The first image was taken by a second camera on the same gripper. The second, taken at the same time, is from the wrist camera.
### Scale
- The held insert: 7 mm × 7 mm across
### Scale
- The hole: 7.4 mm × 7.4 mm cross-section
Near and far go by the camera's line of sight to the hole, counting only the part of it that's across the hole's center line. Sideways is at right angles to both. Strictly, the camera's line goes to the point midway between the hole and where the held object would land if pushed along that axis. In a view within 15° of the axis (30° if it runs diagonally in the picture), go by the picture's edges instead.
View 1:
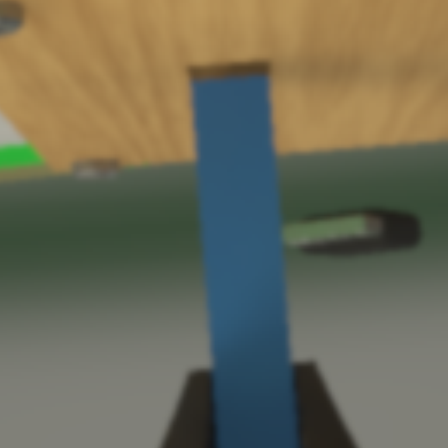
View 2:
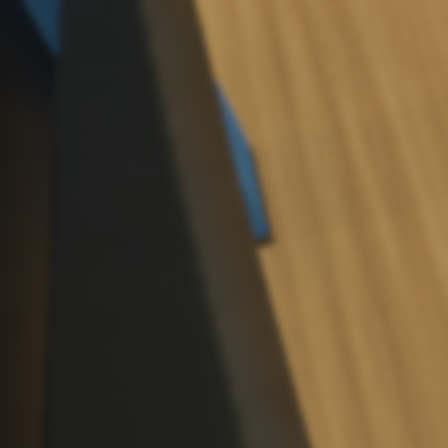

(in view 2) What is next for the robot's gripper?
It's lined up and straight, so slide it straight in.
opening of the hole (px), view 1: (229, 70)
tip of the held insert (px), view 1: (230, 85)
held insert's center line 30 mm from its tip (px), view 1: (256, 416)
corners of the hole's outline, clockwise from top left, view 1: (186, 66), (270, 59), (270, 74), (190, 81)
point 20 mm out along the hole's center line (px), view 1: (246, 291)
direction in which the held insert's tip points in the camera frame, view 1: [-0.08, -1.00, 0.02]
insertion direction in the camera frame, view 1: [-0.08, -1.00, 0.02]
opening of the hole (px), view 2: (214, 208)
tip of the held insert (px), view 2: (210, 200)
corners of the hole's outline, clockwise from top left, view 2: (156, 174), (253, 145), (275, 244), (174, 273)
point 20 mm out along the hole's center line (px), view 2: (136, 59)
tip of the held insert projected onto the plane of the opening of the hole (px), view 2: (215, 210)
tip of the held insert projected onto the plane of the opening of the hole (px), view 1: (229, 70)
